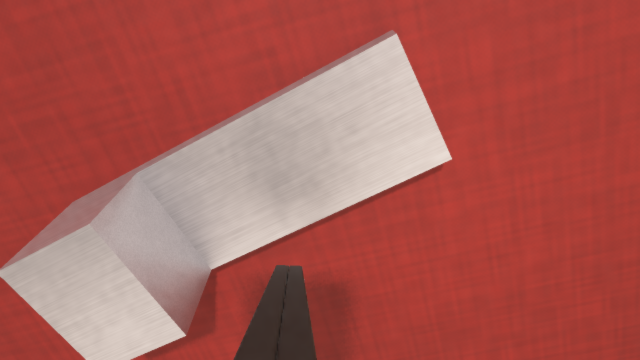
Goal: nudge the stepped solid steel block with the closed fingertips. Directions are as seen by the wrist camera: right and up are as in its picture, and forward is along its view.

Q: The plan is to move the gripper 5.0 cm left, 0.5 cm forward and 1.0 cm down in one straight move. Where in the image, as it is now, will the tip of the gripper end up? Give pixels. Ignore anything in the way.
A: (169, 291)

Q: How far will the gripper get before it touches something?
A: About 3.5 cm

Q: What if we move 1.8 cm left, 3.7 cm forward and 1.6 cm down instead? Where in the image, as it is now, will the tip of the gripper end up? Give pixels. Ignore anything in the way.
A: (256, 287)

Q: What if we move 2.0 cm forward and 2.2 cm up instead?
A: (292, 212)

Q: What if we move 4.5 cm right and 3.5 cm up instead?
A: (401, 182)

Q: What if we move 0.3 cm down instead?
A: (289, 276)

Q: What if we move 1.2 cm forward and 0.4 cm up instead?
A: (291, 255)
